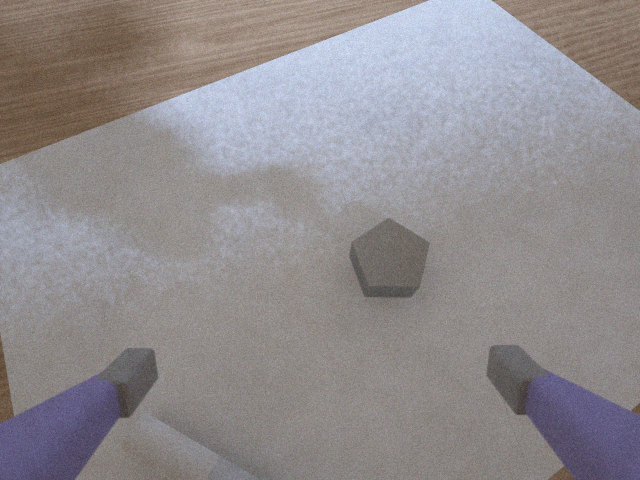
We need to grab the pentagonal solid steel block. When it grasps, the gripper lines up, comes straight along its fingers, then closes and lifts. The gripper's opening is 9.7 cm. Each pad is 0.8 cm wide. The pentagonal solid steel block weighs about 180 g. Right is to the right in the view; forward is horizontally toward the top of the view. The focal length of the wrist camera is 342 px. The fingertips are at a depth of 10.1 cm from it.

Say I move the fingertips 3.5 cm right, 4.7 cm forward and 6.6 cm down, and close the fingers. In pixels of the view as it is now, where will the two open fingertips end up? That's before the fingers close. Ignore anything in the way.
(296, 282) and (480, 281)

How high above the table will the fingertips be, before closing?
1.3 cm

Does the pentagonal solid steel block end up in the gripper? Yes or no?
Yes

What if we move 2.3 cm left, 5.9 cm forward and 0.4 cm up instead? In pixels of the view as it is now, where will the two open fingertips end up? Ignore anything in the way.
(122, 189) and (392, 186)

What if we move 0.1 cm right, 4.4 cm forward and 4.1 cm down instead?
(217, 271) and (429, 269)
